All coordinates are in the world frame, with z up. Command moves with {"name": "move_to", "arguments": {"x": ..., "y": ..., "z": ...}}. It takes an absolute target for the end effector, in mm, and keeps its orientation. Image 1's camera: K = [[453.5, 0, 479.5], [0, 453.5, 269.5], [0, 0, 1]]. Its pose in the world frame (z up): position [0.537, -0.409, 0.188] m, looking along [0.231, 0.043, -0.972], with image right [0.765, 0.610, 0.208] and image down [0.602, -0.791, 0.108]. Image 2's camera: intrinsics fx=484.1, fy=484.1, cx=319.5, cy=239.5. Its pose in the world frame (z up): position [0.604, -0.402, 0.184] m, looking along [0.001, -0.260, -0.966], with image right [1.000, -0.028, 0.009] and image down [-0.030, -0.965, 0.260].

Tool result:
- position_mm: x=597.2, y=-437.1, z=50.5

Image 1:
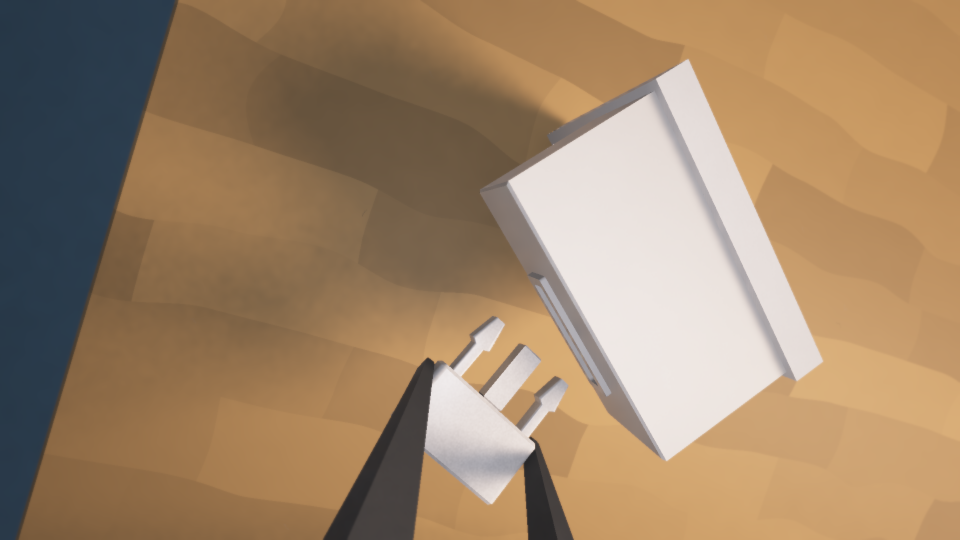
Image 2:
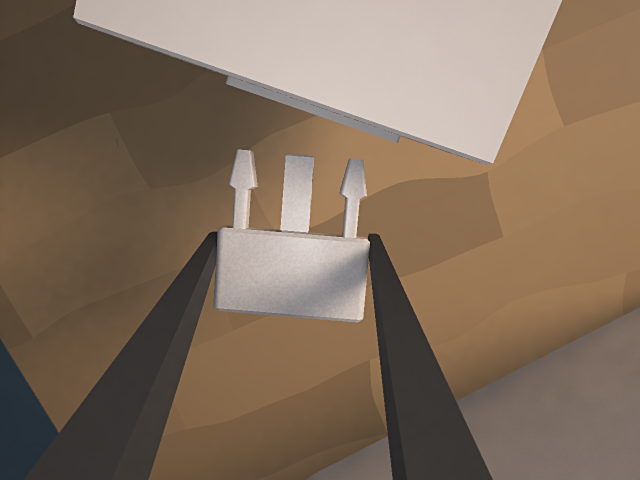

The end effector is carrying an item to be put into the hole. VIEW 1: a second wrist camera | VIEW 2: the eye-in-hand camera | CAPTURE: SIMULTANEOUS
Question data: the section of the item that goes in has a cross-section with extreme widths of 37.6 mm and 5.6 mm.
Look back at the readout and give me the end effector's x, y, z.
x=597.2, y=-437.1, z=50.5
